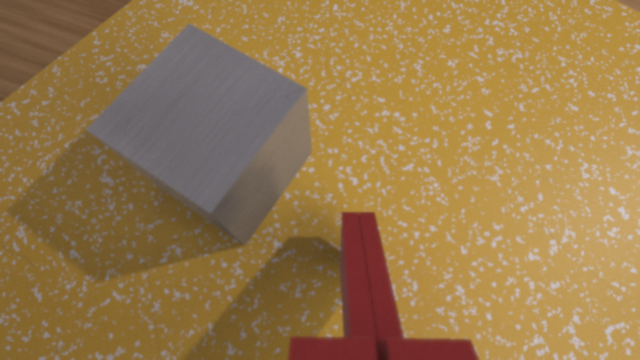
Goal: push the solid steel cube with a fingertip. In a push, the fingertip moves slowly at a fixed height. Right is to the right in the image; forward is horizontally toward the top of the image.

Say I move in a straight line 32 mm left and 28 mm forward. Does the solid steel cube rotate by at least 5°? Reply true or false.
true
